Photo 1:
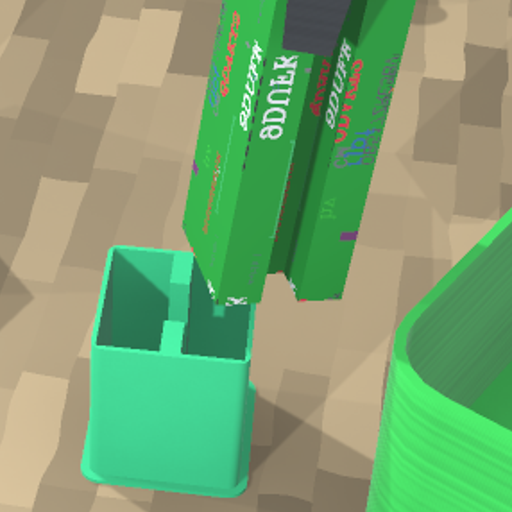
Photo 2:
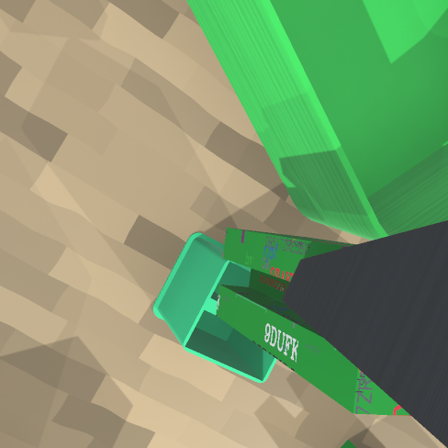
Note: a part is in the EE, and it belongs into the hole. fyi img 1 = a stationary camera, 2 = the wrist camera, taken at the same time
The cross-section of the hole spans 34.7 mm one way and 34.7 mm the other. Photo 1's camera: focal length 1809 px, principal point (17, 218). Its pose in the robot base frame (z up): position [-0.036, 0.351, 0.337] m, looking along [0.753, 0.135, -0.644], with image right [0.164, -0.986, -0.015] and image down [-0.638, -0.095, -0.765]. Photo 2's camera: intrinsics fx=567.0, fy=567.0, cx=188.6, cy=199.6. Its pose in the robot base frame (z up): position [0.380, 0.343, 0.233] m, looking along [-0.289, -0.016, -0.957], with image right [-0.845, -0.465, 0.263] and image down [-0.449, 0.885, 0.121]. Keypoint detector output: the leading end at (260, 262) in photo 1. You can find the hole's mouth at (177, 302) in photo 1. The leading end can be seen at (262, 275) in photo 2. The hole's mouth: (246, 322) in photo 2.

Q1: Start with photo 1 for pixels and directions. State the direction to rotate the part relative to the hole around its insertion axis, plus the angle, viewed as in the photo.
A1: clockwise, 20°
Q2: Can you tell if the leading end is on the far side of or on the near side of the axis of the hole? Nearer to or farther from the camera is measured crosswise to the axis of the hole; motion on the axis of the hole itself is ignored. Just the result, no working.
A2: Far side
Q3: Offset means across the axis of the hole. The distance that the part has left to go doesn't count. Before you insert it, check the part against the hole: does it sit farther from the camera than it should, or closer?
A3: Farther
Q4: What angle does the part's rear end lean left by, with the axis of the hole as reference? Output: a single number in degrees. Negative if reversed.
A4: -5
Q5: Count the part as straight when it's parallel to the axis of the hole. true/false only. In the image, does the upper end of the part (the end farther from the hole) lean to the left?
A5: false
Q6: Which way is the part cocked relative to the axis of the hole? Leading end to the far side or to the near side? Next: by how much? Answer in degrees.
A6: 5° to the near side
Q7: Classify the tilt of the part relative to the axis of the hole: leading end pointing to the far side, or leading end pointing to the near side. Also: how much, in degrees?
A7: 5° to the near side
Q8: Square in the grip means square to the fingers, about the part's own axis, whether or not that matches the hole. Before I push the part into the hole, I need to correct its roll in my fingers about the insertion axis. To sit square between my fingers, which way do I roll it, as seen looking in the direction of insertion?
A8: Clockwise
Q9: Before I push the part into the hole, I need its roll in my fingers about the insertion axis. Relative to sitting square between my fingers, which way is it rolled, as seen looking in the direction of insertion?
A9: Counterclockwise
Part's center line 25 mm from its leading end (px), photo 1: (278, 175)
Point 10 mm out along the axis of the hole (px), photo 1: (179, 270)
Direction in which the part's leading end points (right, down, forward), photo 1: [-0.09, 0.81, 0.59]
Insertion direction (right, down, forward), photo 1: [0.01, 0.76, 0.64]
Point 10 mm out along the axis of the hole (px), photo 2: (256, 331)
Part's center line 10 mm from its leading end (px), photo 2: (273, 279)
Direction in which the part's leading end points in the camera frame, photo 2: [-0.23, 0.00, 0.97]
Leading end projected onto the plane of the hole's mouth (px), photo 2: (253, 269)
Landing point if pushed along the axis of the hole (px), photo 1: (257, 289)
